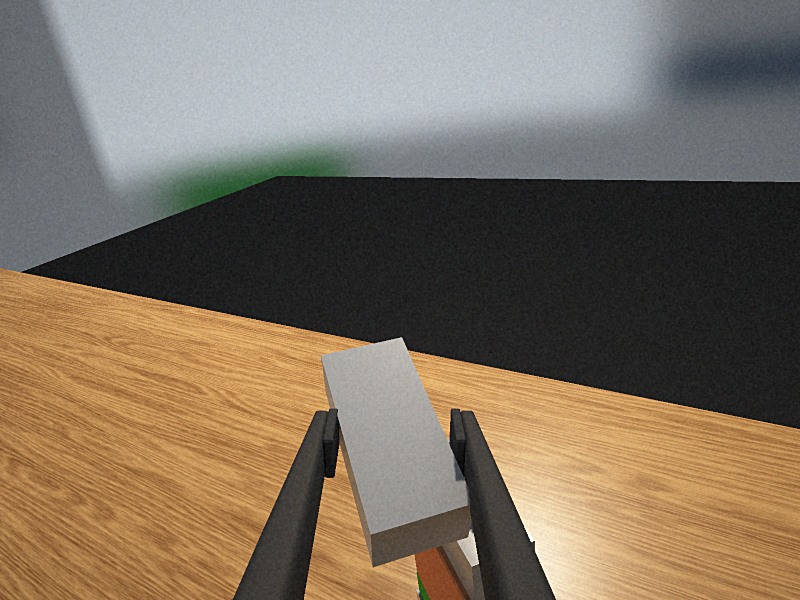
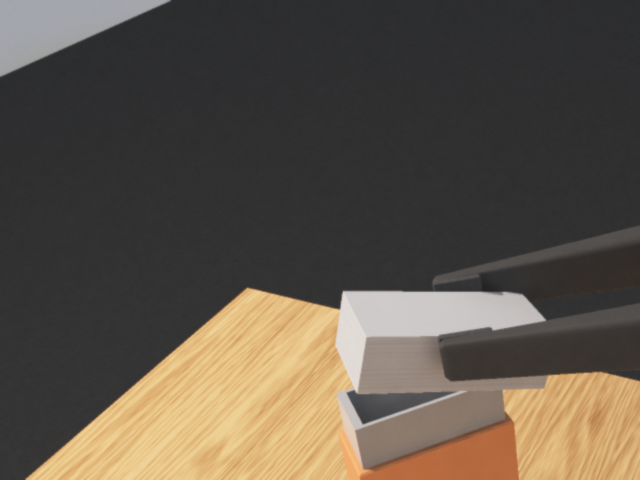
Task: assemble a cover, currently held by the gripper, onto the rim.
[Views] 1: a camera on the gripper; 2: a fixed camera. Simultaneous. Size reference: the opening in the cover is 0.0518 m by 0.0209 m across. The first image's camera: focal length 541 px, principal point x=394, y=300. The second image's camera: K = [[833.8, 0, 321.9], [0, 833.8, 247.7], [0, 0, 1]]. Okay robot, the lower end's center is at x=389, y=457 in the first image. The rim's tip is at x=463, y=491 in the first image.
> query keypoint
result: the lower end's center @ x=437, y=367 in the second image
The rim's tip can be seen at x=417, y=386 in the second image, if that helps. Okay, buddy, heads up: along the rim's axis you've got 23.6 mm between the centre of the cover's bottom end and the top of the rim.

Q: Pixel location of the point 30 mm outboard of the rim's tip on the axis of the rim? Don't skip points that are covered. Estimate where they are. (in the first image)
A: x=456, y=415
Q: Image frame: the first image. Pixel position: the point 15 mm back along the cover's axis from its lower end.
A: x=388, y=427
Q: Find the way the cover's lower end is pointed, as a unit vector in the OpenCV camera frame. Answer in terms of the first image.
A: [0.00, 0.74, 0.67]
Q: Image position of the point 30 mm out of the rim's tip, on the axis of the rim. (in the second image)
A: x=405, y=312
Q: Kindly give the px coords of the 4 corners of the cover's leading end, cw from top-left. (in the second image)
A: x=335, y=345, x=507, y=343, x=544, y=389, x=356, y=394
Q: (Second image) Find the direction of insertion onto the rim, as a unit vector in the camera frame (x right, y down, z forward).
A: [0.18, 0.85, 0.49]
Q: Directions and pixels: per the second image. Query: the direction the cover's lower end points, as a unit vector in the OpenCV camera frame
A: [-0.12, 0.91, 0.41]
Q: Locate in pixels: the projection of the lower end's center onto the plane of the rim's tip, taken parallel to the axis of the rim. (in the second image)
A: x=446, y=427
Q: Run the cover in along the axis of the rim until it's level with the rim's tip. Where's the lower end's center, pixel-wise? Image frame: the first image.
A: x=398, y=517
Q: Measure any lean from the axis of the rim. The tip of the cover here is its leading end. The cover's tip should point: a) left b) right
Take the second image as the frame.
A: b
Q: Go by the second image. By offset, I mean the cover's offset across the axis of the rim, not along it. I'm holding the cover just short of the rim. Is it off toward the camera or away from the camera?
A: It's off toward the camera.
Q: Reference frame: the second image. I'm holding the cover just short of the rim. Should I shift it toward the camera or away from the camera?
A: I should shift it away from the camera.
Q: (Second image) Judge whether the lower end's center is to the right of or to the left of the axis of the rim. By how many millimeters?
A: right, 7.1 mm
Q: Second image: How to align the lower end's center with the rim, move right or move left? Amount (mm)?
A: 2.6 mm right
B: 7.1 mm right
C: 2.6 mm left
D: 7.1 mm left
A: D
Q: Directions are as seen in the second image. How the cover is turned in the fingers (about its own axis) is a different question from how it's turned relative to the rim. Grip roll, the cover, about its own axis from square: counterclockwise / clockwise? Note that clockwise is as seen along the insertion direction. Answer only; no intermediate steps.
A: counterclockwise
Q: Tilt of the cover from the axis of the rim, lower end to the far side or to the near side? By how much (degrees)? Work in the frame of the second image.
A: near side, 6°
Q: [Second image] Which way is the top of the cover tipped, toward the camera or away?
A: away
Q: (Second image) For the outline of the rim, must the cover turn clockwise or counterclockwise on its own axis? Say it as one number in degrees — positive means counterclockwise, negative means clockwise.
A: 4
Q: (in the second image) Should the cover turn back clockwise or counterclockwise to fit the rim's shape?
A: counterclockwise
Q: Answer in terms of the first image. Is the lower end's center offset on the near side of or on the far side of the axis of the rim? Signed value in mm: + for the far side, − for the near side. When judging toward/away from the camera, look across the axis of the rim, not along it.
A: -7.2
